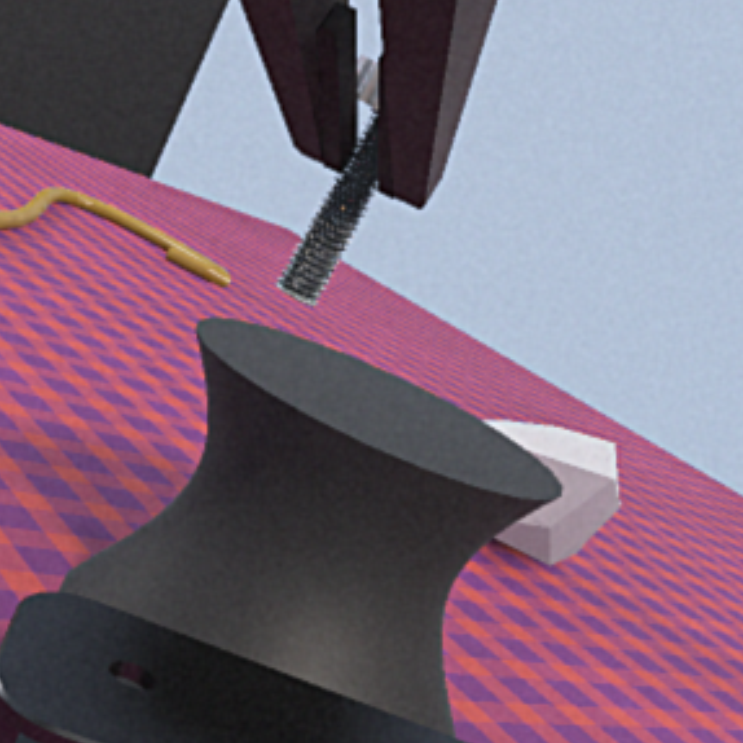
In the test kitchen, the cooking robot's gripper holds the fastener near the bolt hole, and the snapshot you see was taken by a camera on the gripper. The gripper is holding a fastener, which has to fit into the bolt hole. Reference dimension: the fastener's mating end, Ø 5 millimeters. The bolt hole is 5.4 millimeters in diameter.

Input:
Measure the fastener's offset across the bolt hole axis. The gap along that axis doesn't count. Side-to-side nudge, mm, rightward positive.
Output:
0.7 mm
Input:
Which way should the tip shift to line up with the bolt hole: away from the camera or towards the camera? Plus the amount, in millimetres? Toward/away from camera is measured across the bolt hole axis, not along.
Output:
away, 1.6 mm
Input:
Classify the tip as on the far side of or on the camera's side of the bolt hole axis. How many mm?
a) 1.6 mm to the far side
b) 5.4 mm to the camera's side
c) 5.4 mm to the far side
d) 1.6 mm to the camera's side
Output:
d
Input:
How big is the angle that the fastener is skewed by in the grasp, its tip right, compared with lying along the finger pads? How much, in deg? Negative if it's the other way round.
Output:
-4.2
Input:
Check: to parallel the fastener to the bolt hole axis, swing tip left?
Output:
no
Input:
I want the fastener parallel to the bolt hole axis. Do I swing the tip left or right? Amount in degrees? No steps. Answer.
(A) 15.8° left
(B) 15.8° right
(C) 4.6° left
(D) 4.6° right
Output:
D
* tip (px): [295, 295]
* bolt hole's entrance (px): [132, 675]
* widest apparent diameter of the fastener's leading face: 46 px
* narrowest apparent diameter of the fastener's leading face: 7 px
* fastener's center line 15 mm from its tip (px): [364, 169]
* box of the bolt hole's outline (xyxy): [108, 660, 155, 689]
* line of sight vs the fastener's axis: 81.0°
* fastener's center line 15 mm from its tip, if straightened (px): [353, 164]
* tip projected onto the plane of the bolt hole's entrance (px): [123, 678]
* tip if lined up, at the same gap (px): [301, 296]
